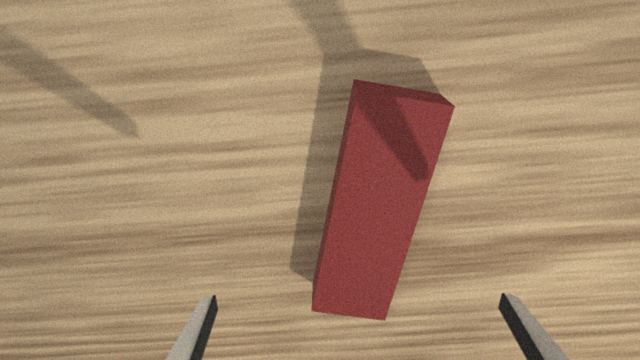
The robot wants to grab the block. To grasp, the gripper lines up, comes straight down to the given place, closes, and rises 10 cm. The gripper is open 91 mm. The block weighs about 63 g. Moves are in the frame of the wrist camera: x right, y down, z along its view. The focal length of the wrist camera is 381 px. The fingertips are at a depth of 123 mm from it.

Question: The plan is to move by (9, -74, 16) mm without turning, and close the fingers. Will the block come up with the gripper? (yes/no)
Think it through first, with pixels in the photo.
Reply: Open fingertips: (252, 85) and (502, 81)
Their height above the table: 12 mm
Way in: clear.
The fingers overlap it by 7 mm from their tips.
They only catch its edge, so the first finger pushes it aside.
Answer: no
